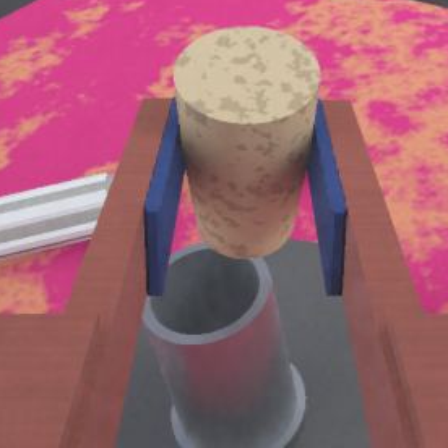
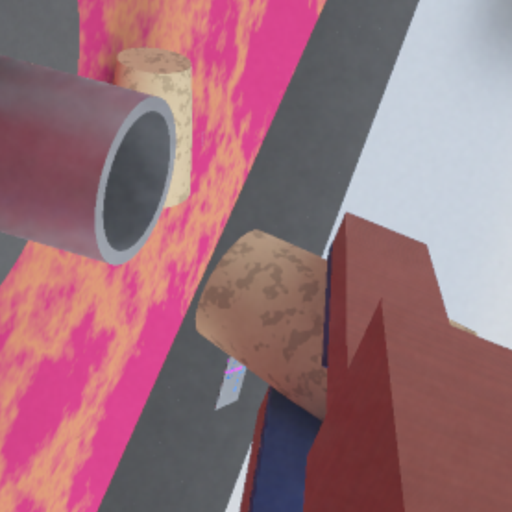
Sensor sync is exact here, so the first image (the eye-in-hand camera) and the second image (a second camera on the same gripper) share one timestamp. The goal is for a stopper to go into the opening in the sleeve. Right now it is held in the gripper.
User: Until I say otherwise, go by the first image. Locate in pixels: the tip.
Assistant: (245, 217)
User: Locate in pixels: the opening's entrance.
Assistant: (204, 288)
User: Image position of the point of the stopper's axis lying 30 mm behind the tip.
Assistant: (246, 103)
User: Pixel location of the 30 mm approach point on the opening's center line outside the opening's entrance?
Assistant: (171, 175)
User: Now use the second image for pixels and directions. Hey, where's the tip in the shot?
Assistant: (232, 282)
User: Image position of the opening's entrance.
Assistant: (138, 181)
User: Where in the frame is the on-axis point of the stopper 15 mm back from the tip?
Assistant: (313, 329)
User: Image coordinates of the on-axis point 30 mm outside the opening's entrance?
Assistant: (322, 233)
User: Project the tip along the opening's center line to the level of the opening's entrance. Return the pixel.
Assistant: (126, 251)
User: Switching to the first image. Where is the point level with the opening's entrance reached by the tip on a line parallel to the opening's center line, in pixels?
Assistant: (261, 283)
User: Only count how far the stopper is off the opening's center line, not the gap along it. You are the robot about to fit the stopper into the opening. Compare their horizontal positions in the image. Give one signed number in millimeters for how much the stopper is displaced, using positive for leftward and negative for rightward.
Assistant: -11.1 mm
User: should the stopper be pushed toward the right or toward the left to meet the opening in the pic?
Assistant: toward the left
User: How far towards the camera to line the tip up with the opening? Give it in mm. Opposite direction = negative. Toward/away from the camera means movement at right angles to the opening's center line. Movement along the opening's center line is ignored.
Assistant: -2.8
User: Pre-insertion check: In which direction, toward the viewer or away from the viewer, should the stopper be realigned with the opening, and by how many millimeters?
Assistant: Away from the viewer, 2.8 mm
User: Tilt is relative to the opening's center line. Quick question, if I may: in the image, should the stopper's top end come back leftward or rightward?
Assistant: It should come back 8° leftward.
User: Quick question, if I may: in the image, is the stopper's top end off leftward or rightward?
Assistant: It is off 8° rightward.
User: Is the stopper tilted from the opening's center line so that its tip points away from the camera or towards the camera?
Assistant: away
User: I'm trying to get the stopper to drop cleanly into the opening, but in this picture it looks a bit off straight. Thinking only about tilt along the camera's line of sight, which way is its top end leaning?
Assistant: Toward the camera
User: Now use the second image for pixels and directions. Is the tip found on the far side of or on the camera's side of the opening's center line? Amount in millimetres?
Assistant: far side, 3.0 mm
